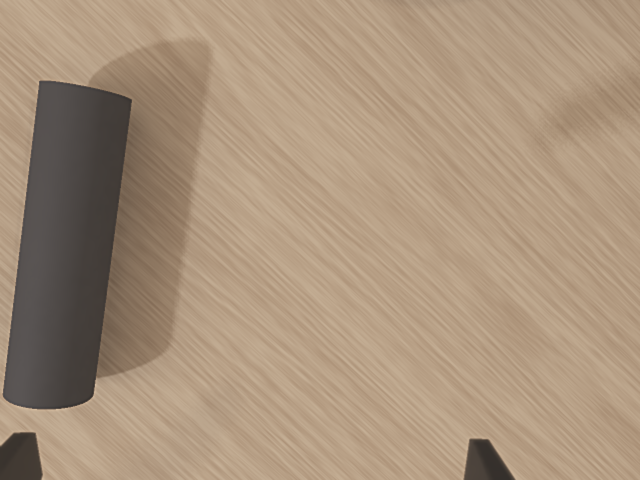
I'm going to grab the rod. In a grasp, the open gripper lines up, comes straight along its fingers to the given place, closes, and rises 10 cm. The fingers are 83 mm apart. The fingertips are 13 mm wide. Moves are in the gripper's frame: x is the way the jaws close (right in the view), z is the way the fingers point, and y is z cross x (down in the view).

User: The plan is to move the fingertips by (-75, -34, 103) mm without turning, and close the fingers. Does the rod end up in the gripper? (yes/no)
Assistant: yes

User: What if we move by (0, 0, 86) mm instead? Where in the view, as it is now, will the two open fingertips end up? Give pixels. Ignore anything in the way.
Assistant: (155, 277) and (401, 282)

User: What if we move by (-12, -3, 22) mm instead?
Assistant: (26, 375) and (390, 381)

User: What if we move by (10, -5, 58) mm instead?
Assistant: (162, 300) and (449, 305)

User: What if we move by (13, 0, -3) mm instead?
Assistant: (100, 464) and (534, 470)

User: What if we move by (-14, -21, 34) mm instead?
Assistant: (30, 284) and (380, 291)
